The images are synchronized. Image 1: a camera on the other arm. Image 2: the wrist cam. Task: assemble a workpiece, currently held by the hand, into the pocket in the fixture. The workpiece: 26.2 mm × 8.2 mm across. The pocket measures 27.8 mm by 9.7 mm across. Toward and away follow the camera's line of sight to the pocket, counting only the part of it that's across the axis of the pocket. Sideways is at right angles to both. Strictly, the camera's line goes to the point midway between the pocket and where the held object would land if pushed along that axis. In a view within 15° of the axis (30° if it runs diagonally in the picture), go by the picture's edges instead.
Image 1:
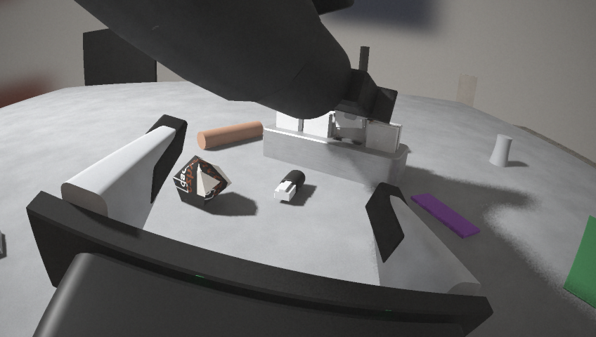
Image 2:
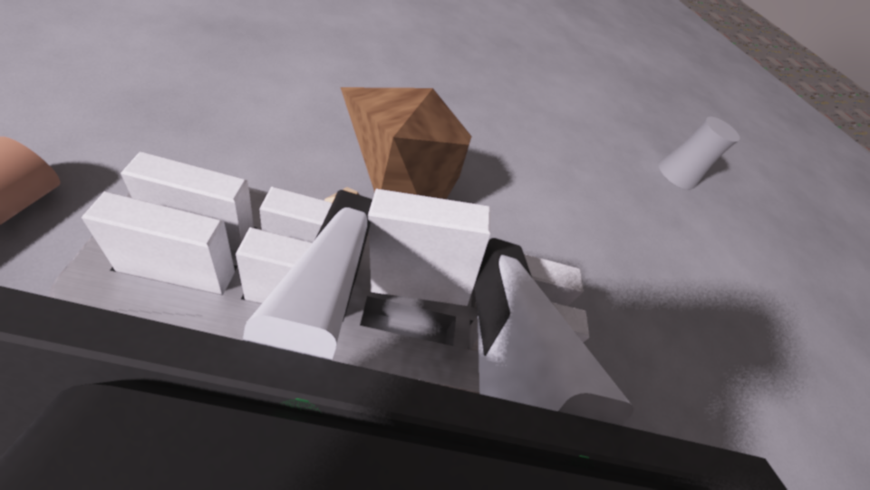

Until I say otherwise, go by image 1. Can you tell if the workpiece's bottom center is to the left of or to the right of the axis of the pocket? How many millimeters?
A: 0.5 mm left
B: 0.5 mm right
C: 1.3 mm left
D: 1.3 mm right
D

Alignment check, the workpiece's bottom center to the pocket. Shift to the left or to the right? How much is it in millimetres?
1.3 mm left

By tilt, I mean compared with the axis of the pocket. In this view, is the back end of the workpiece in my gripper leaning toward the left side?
Yes

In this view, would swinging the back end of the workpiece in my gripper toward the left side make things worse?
Yes

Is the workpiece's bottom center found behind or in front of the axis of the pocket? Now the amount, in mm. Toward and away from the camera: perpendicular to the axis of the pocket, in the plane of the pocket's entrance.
4.2 mm behind

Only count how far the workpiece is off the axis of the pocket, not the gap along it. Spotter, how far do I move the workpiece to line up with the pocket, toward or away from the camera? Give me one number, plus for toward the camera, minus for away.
+4.2 mm

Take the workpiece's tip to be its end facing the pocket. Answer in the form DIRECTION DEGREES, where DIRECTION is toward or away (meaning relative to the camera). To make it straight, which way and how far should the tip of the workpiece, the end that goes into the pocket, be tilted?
away 4

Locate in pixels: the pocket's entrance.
(347, 141)

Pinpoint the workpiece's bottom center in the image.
(350, 127)

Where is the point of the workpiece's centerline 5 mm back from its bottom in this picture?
(350, 122)

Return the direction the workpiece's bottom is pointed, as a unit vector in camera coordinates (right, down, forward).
[0.08, 0.95, 0.29]

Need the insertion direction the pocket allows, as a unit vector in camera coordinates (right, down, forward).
[-0.06, 0.92, 0.38]

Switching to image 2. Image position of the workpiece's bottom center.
(421, 287)

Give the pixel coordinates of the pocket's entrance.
(410, 320)

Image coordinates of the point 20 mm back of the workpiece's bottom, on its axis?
(427, 242)

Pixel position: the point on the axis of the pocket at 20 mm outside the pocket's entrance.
(426, 287)

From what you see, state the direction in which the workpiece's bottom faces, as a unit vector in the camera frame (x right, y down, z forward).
[-0.12, 0.63, 0.77]

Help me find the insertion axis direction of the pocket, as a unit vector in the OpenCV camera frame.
[-0.28, 0.58, 0.76]

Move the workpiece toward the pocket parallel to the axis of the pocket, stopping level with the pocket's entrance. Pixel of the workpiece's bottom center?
(411, 307)

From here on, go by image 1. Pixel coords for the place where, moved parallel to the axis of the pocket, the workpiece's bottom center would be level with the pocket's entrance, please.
(349, 140)
